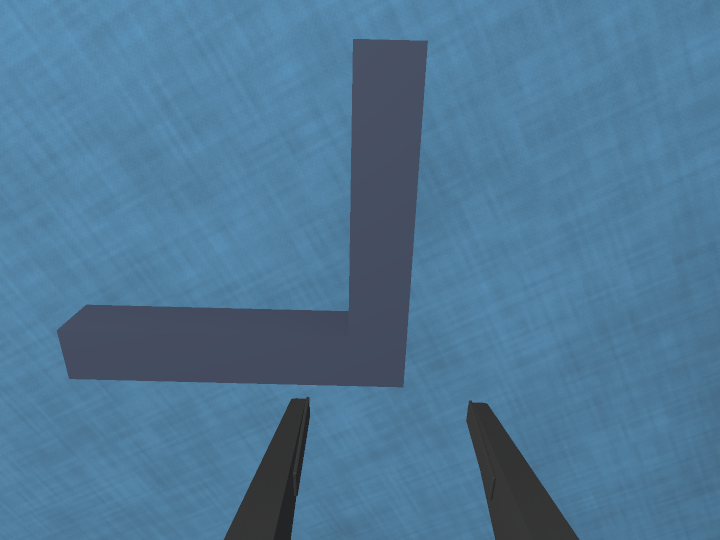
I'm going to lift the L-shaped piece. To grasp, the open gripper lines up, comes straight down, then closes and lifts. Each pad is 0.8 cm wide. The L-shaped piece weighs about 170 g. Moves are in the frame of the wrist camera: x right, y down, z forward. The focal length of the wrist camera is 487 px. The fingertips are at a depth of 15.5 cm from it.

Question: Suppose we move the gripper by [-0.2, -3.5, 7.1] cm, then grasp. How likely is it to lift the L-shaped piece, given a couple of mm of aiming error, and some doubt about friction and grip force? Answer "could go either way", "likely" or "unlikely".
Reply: likely

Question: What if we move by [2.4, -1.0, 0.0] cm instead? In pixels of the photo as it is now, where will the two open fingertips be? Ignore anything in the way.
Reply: [384, 373] and [542, 377]

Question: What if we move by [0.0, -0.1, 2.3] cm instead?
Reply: [316, 387] and [453, 390]

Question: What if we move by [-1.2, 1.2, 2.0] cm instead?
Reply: [282, 423] and [421, 427]
